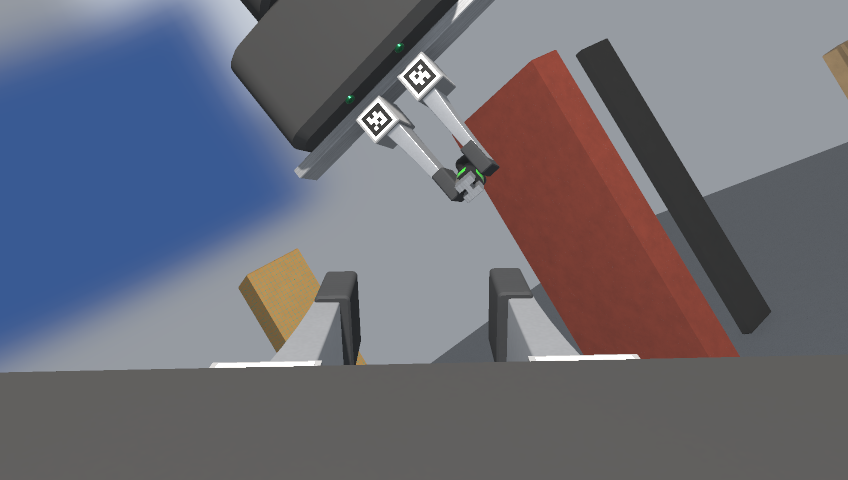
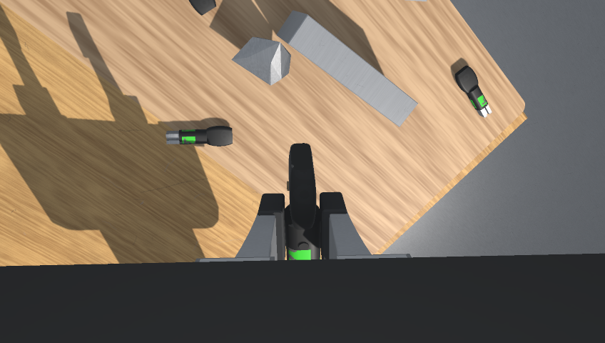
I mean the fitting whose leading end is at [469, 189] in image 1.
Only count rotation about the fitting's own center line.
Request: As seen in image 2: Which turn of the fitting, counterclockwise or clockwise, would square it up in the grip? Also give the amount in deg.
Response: Clockwise, 2 deg
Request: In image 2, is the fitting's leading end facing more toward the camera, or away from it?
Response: Away
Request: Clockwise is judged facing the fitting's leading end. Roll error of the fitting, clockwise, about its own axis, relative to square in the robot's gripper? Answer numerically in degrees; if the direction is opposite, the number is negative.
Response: 2
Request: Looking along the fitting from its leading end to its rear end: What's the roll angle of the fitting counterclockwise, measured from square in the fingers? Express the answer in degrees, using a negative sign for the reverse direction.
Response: -2
